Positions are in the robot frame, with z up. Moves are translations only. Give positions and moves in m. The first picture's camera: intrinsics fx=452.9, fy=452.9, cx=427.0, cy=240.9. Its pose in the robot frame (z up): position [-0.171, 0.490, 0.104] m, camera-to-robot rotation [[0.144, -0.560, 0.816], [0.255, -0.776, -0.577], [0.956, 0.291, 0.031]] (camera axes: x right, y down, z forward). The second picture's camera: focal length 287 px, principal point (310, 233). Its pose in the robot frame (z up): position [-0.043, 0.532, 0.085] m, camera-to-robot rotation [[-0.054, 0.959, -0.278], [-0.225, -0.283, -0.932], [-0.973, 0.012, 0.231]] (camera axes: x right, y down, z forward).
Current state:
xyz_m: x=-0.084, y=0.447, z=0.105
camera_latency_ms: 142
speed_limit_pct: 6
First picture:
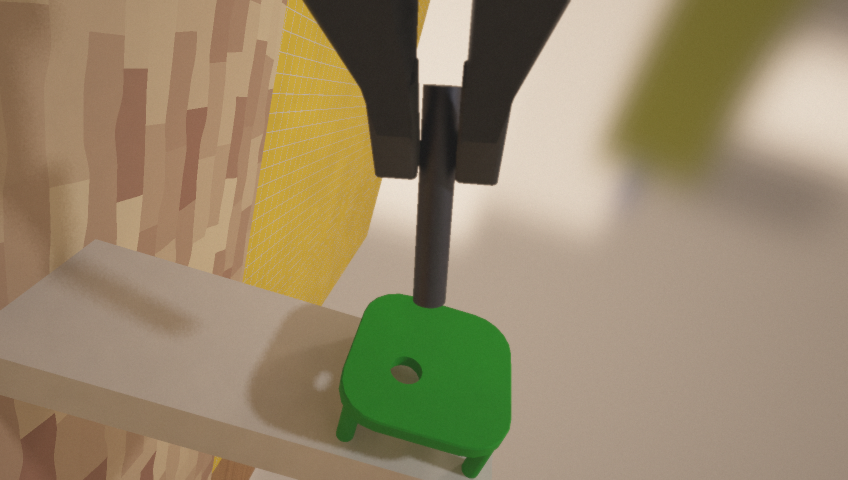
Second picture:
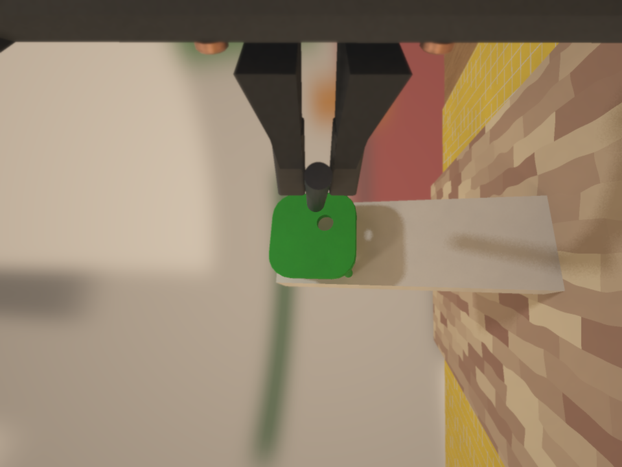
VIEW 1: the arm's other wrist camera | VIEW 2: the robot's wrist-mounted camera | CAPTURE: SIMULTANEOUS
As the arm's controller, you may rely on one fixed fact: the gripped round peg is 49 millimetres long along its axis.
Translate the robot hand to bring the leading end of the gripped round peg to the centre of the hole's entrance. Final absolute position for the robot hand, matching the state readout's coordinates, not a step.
x=-0.084, y=0.420, z=0.106
